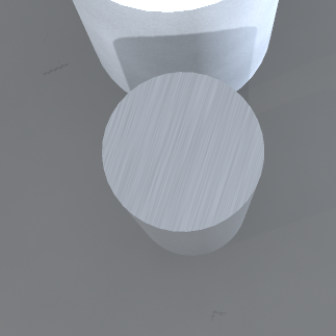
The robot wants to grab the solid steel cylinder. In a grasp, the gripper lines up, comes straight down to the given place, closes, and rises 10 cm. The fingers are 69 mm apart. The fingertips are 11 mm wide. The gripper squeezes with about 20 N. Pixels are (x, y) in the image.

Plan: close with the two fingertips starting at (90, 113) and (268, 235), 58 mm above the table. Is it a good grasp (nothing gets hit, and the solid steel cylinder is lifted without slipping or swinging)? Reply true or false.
true
